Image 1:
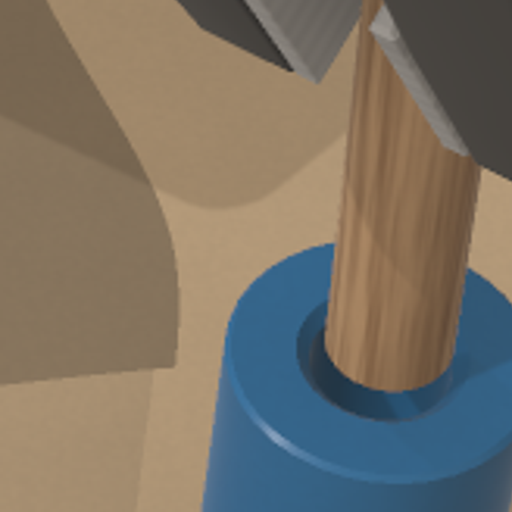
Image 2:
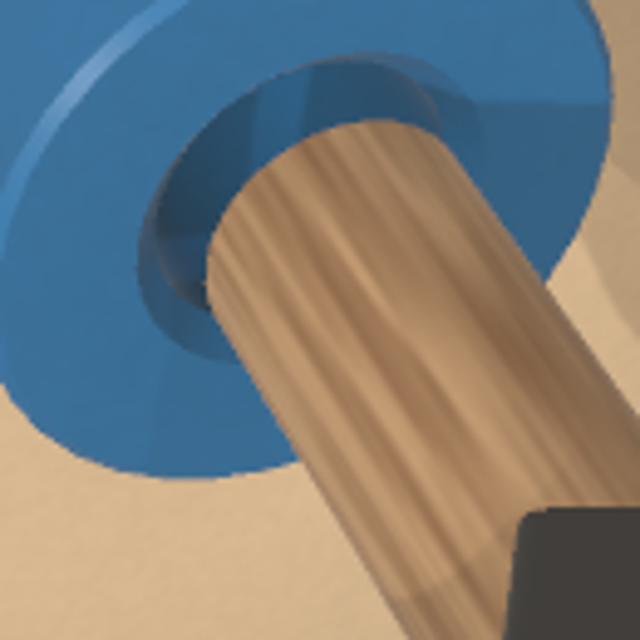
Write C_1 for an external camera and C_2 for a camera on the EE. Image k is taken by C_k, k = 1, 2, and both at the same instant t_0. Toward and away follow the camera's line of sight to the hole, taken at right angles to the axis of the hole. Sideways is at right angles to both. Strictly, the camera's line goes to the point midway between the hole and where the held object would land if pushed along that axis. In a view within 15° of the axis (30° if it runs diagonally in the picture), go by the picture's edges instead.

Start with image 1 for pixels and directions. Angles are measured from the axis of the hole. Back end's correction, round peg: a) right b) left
a
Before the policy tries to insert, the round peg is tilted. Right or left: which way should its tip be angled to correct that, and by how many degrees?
Left, 2 degrees
